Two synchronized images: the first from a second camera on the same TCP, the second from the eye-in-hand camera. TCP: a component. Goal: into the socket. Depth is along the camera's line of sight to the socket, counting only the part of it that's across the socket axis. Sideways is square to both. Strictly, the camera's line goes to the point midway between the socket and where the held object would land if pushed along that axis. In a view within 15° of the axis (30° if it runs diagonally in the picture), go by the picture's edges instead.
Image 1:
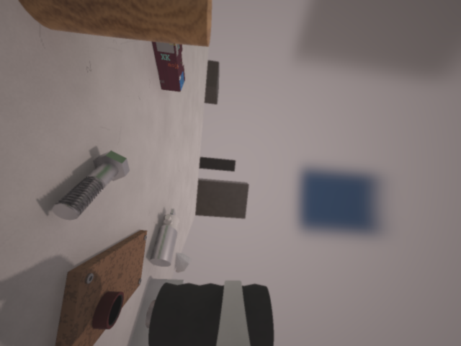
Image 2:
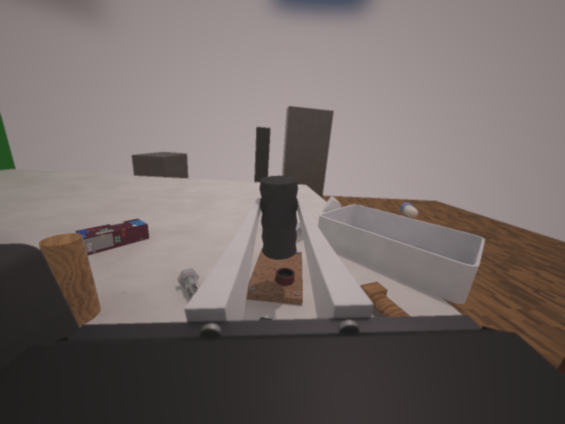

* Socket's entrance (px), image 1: x=116, y=309
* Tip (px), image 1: x=150, y=313
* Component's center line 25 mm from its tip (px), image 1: x=194, y=314
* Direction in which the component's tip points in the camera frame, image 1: [-1.00, -0.01, 0.00]
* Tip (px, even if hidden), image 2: x=279, y=255
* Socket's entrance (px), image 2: x=285, y=272
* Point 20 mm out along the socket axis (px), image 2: x=287, y=253
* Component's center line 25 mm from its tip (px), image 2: x=279, y=229
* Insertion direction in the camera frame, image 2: [-0.08, 0.96, 0.28]
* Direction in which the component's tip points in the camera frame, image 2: [0.00, 0.93, 0.37]
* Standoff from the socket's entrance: 25 mm
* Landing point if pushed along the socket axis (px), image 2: x=277, y=279
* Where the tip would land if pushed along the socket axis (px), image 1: x=105, y=312

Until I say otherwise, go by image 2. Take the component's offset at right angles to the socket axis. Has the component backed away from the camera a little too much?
No

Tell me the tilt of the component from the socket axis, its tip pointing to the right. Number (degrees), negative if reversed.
4

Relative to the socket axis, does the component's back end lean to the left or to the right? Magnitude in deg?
4 degrees left

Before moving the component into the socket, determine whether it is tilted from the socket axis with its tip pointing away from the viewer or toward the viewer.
Away

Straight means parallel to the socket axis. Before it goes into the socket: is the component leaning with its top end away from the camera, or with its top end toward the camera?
toward

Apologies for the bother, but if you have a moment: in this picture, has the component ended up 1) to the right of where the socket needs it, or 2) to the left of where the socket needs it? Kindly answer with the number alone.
2

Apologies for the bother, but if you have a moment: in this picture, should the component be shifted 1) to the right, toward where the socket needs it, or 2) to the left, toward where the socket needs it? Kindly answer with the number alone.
1
